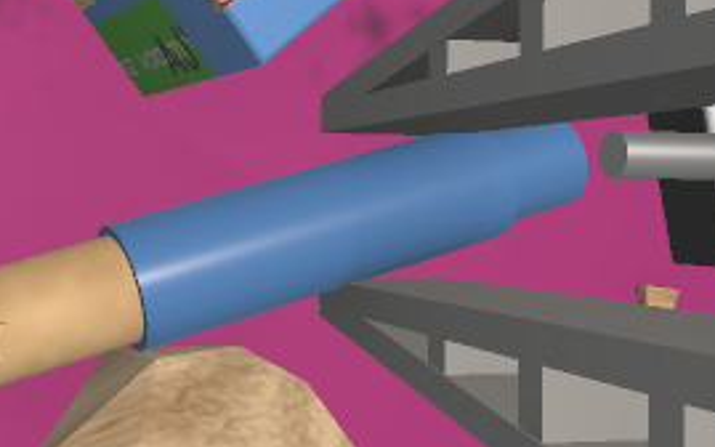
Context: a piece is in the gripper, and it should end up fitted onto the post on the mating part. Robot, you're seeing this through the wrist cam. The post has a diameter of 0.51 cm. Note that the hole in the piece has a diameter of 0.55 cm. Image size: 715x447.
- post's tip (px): (612, 154)
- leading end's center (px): (555, 158)
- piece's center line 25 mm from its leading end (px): (349, 219)
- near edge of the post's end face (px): (627, 154)
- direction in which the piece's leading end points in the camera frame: [0.92, -0.25, 0.29]
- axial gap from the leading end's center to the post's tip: 7.6 mm
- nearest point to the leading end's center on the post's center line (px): (548, 152)
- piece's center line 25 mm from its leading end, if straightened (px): (330, 153)
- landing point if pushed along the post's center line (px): (620, 159)

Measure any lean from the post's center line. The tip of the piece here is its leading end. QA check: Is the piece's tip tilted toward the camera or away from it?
The tip is tilted 7° away from the camera.

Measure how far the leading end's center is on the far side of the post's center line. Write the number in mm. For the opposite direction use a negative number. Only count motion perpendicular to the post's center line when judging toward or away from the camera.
-1.3

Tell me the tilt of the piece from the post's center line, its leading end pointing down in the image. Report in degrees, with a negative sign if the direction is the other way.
-15

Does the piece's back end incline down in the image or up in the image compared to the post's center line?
down
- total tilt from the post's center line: 17 degrees
